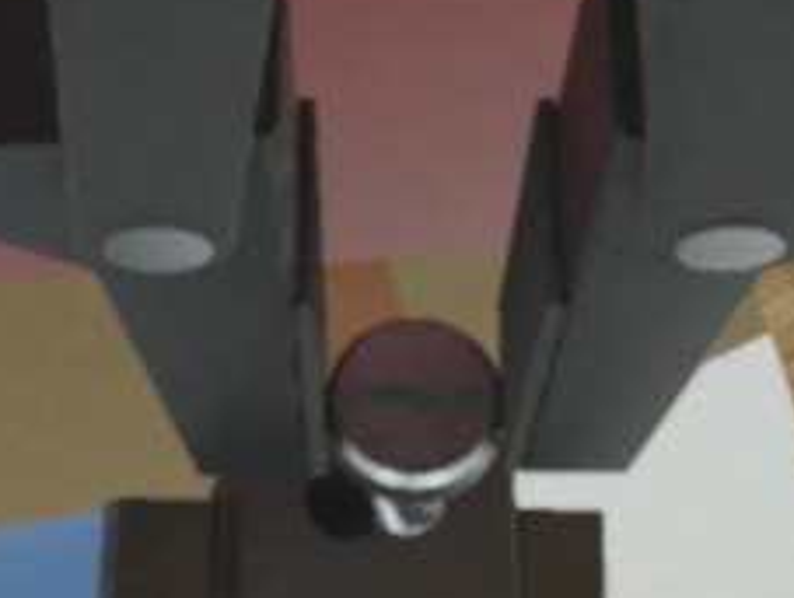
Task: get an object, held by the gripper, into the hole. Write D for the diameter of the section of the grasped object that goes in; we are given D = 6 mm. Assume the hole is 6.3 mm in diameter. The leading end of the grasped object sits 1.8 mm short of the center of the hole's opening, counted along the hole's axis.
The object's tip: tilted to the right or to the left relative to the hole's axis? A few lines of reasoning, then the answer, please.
Tip at (406, 496)
20 mm back along its center line: (413, 416)
If it were straight, that would be at (488, 422)
The difference has a component of 72.8 px to the left
At about 14.72 px/mm, that's 72.8 / 14.72 = 4.9 mm
Its rear end leans asin(4.9 / 20) = 14° that way, so its tip points to the right
So: Right
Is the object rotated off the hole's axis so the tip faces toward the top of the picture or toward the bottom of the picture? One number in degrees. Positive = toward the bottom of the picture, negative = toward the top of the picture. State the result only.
0
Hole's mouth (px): (345, 499)
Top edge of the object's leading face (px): (406, 459)
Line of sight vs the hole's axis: 20°
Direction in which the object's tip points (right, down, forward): [-0.03, 0.18, 0.98]
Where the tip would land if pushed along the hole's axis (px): (400, 502)
